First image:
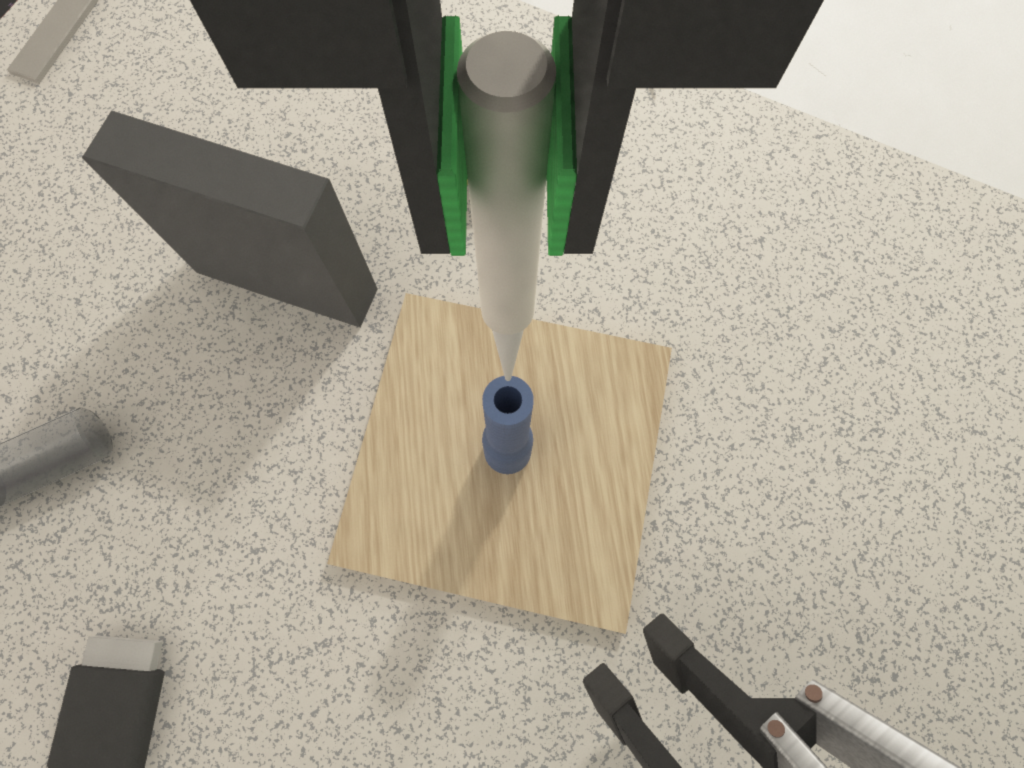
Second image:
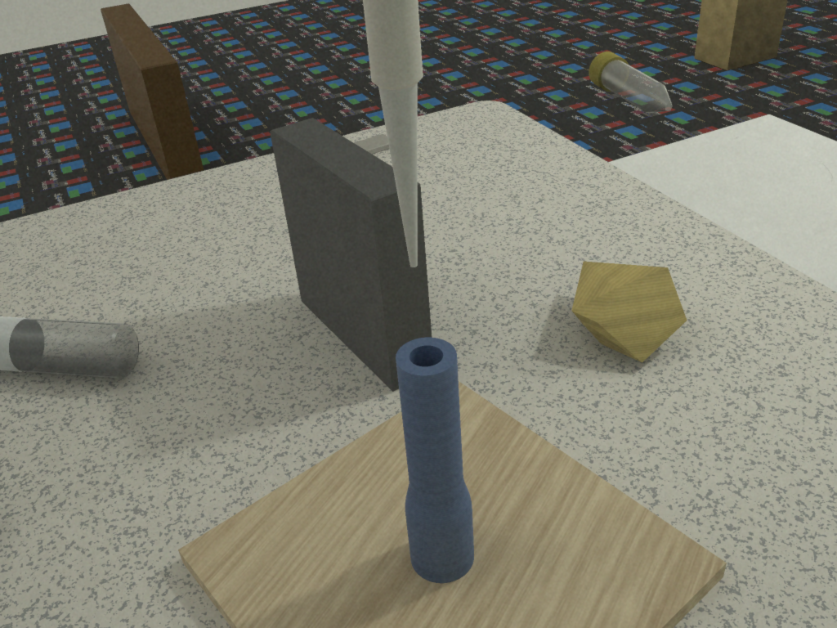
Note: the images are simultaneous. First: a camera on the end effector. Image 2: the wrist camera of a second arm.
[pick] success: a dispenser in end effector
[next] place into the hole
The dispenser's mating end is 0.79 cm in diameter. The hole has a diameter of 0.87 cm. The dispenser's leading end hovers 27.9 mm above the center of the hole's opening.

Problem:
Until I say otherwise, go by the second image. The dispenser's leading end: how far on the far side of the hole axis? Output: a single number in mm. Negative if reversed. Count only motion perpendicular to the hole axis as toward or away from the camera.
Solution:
-1.5
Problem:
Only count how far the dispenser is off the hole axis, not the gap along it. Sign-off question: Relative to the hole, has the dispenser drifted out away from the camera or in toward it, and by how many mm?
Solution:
In toward the camera, 1.5 mm
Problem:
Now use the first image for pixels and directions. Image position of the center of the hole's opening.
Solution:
[507, 399]
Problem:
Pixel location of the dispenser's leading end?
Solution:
[508, 378]
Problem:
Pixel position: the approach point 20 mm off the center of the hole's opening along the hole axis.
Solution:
[508, 380]
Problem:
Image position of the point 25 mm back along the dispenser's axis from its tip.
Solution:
[507, 344]
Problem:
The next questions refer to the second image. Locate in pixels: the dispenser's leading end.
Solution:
[413, 265]
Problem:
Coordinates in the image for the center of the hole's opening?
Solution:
[426, 355]
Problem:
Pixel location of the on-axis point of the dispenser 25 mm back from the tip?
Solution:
[404, 166]
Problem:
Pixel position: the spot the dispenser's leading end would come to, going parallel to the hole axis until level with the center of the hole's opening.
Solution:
[421, 359]
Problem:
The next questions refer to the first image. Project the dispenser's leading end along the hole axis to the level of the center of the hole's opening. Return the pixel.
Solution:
[507, 406]
